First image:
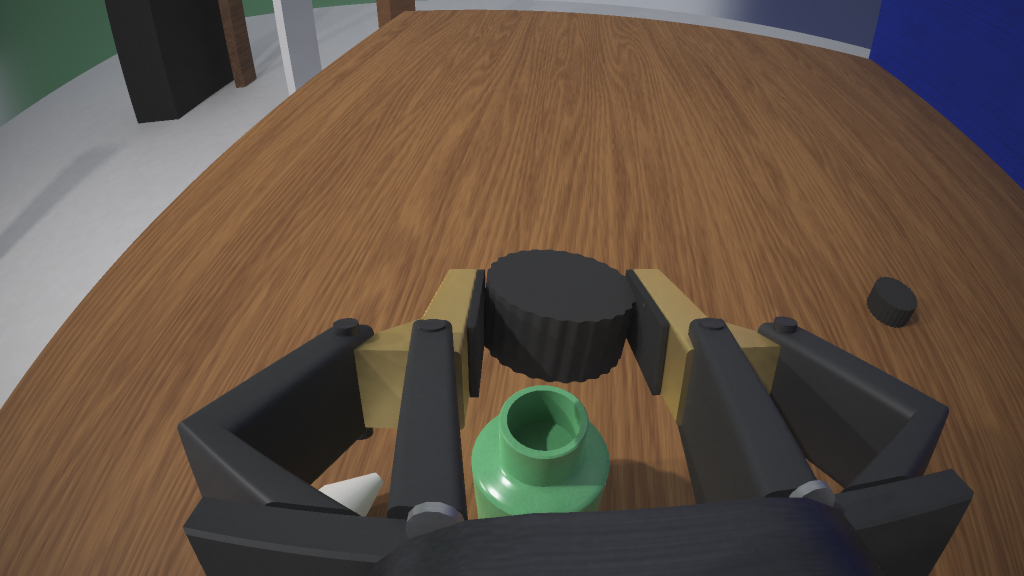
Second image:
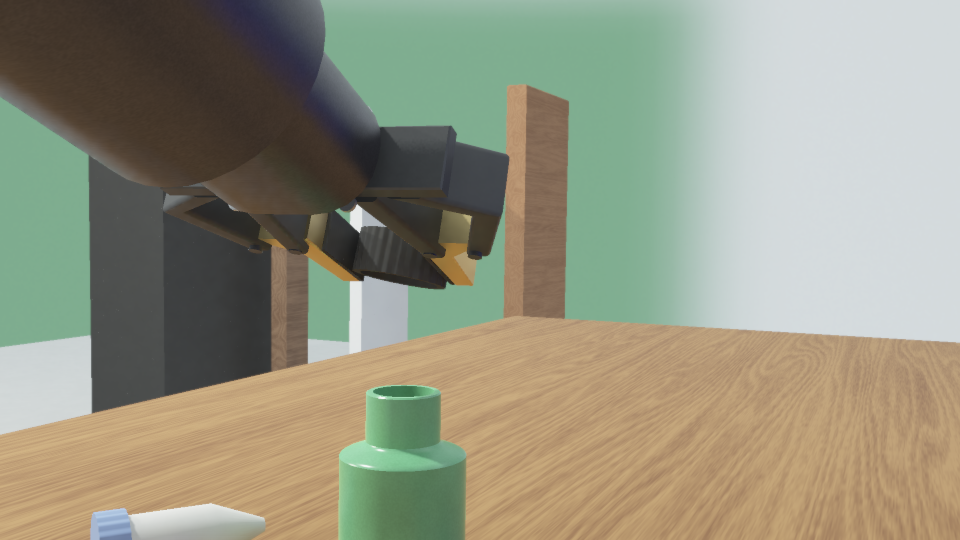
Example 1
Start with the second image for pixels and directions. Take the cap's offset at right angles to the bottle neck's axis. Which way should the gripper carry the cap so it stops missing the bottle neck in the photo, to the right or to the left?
It should carry it to the right.
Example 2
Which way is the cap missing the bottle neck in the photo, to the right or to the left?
It's missing it to the left.
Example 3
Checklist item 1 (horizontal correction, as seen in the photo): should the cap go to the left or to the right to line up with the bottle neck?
Right
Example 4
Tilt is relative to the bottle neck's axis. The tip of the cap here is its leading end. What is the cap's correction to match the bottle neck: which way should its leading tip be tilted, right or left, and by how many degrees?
Right, 11 degrees
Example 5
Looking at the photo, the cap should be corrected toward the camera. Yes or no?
No
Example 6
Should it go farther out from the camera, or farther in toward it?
Farther out from the camera, 4.9 mm.
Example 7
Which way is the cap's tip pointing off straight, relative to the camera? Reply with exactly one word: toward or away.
toward
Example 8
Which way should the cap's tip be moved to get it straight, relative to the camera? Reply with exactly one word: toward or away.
away
